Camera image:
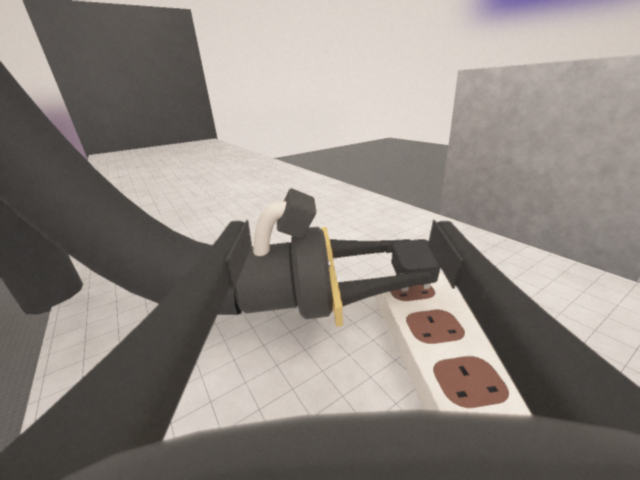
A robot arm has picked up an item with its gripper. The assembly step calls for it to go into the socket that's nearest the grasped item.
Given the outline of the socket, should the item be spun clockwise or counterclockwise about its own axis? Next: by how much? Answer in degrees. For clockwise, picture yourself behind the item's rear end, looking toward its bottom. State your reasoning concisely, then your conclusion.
Across its bottom, its midline runs from (398, 283) to (425, 280)
Matched to the socket, that would run from (398, 284) to (425, 280)
So it's rolled about 2° clockwise
So: 2° counterclockwise

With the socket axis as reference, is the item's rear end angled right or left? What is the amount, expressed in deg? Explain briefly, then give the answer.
Bottom at (411, 282)
30 mm back along its center line: (415, 259)
If it were straight, that would be at (414, 256)
The difference has a component of 1.4 px right
At about 1.09 px/mm, that's 1.4 / 1.09 = 1.3 mm
Its rear end leans asin(1.3 / 30) = 2° that way, so its bottom points left
So: 2° right

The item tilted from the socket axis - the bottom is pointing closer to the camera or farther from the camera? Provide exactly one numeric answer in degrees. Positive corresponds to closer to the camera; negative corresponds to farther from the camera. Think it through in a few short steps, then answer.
If it were straight, the item would be seen about 55° from end-on
It's seen about 46° from end-on
Its rear end leans 55 - 46 = 9° closer to the camera, so its bottom points farther from the camera
So: -9

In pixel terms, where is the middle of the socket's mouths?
(410, 288)

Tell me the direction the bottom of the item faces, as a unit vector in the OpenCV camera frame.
[0.06, 0.80, 0.60]

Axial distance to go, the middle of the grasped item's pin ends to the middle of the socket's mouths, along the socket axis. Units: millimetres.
8.6 mm

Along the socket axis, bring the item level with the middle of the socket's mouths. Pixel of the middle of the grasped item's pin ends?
(411, 289)
